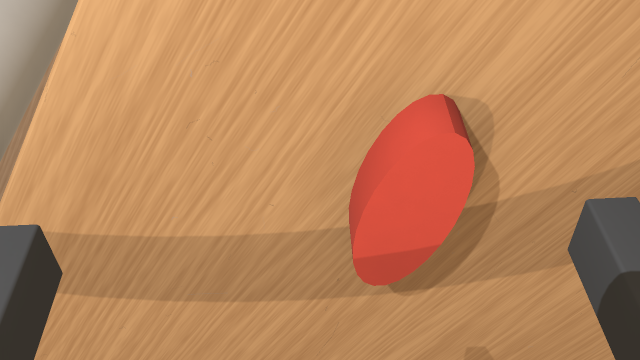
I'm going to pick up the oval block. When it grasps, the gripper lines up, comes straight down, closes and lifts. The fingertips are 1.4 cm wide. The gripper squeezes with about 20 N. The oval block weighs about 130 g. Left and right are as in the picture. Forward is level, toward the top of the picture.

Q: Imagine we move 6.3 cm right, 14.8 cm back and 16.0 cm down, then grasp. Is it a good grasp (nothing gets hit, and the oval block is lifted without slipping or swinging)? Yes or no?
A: Yes
